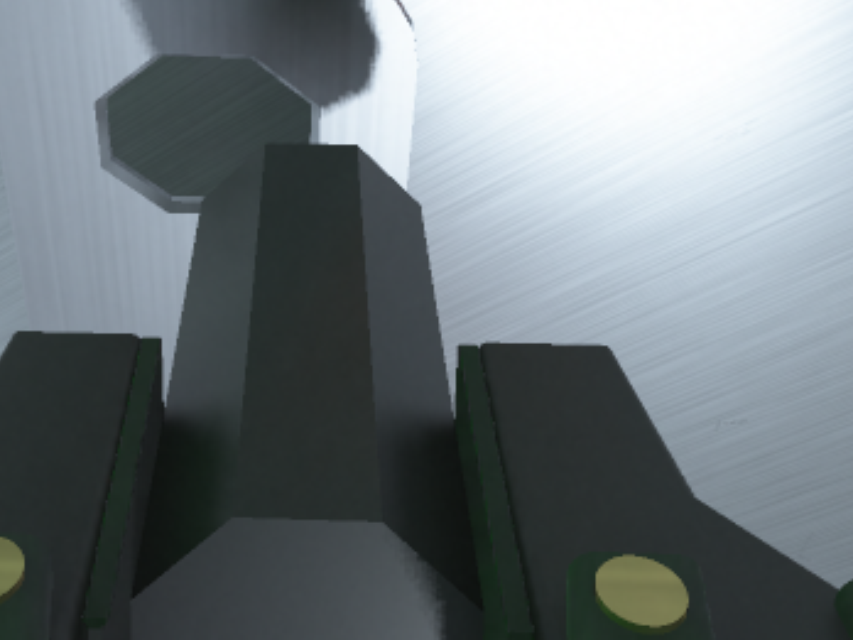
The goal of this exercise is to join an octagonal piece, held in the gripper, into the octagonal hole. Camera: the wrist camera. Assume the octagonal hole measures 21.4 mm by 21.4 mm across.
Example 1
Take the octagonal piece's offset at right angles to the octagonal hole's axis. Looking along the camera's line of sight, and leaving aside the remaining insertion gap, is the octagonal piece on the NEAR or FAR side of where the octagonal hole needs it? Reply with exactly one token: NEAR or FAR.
NEAR
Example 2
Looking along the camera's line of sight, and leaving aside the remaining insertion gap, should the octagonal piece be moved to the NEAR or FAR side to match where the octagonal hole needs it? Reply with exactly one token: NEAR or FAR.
FAR
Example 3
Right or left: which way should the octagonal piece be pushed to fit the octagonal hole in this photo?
It should be pushed to the left.
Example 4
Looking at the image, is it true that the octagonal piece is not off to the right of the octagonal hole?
No
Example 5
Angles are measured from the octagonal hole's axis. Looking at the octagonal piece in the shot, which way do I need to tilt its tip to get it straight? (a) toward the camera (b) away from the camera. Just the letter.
a
